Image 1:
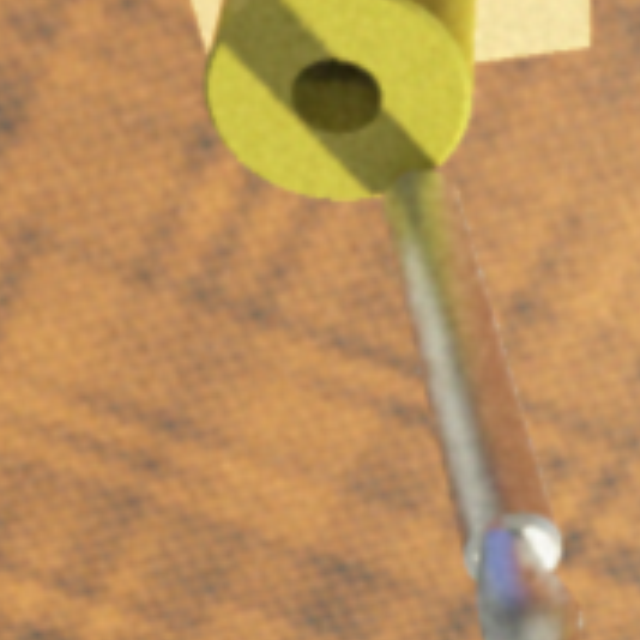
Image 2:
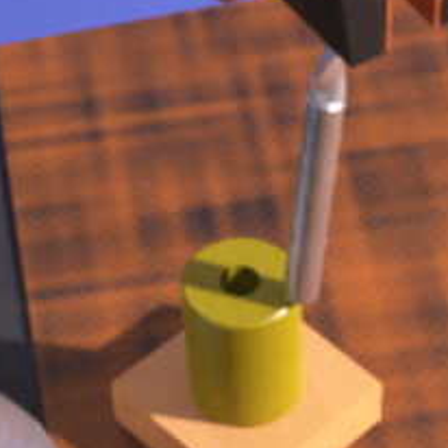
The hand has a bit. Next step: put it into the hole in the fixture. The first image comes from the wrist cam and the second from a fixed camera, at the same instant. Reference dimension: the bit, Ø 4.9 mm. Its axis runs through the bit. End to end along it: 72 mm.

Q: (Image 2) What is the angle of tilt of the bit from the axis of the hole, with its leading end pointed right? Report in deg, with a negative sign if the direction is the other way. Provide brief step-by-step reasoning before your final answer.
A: Leading end at (300, 296)
30 mm back along its center line: (323, 113)
If it were straight, that would be at (295, 139)
The difference has a component of 30.2 px right
At about 7.87 px/mm, that's 30.2 / 7.87 = 3.8 mm
Its rear end leans asin(3.8 / 30) = 7° that way, so its leading end points left
Answer: -7

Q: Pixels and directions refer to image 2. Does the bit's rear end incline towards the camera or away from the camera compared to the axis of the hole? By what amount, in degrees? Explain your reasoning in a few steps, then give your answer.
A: If it were straight, the bit would be seen about 41° from end-on
It's seen about 52° from end-on
Its rear end leans 52 - 41 = 11° away from the camera, so its leading end points towards the camera
Answer: 11° away

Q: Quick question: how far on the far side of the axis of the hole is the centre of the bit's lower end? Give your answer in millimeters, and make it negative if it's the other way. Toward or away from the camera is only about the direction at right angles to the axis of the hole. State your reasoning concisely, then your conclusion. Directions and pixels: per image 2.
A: Image 2: leading end at (300, 296), hole at (240, 281)
Image 1: leading end at (419, 199), hole at (336, 96)
Let g be the gap along the axis, d the offset away from image 2's camera, and s the offset to the right in image 2
s ≈ 8.1 mm
In image 2 it looks -2.5 mm out along the axis: 0.66 g + 0.75 d - 0.01 s = -2.5
In image 1 it looks 5.6 mm out along the axis: 0.59 g - 0.75 d + 0.31 s = 5.6
Solving: g = 0.5 mm, d = -3.7 mm
Answer: -3.7
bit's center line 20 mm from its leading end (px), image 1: (472, 399)
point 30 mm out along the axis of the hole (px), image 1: (283, 451)
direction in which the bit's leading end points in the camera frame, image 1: [-0.19, -0.42, 0.89]
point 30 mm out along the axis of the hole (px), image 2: (230, 124)
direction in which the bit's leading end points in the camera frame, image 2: [-0.15, 0.74, 0.65]
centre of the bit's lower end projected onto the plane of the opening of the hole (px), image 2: (300, 299)
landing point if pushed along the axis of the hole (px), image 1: (419, 193)
